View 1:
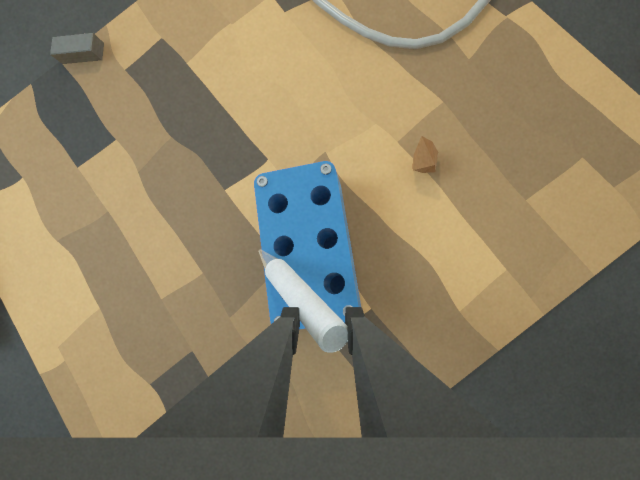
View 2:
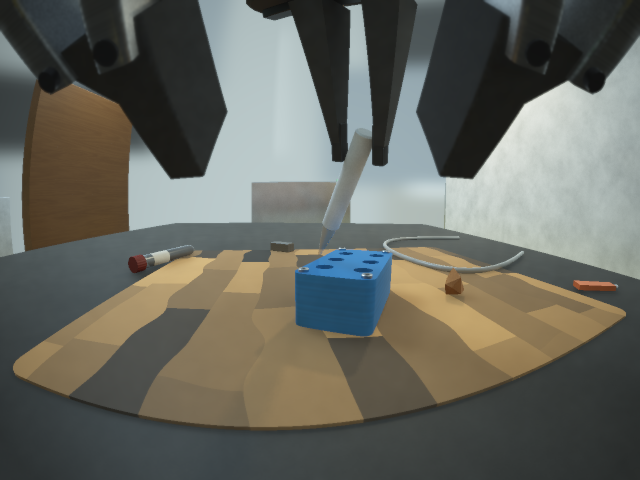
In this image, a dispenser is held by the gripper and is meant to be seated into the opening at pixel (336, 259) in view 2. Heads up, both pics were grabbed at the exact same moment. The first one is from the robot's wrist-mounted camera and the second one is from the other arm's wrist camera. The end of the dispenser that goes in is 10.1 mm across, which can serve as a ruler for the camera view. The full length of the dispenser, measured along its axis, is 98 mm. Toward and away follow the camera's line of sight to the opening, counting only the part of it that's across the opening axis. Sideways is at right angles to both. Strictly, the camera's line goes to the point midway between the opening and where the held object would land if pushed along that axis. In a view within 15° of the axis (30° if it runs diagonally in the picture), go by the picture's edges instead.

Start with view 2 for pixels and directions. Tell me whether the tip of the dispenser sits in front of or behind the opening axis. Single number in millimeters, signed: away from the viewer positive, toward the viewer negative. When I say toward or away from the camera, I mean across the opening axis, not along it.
3.1
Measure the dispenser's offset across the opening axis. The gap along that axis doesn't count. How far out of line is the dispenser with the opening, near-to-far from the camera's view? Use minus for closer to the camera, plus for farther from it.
+3.1 mm
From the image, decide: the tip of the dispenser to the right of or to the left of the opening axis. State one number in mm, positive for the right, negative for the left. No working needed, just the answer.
-12.6
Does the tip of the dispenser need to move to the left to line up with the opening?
No
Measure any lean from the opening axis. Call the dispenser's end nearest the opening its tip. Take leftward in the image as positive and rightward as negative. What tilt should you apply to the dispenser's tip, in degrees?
-15°
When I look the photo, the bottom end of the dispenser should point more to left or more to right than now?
right
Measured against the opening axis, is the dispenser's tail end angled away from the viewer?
No
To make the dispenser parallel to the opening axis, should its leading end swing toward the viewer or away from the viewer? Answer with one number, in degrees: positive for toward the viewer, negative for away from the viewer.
38
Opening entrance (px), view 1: (283, 245)
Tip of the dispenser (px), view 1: (260, 251)
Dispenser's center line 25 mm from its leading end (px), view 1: (273, 265)
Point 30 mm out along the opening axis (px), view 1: (268, 237)
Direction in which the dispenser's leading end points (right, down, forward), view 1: [-0.40, -0.25, 0.88]
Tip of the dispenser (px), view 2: (319, 254)
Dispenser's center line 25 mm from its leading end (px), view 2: (328, 230)
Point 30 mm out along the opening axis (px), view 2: (337, 217)
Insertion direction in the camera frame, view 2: [-0.01, 0.99, 0.12]
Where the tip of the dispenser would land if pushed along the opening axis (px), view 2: (319, 258)
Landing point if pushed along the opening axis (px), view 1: (261, 251)
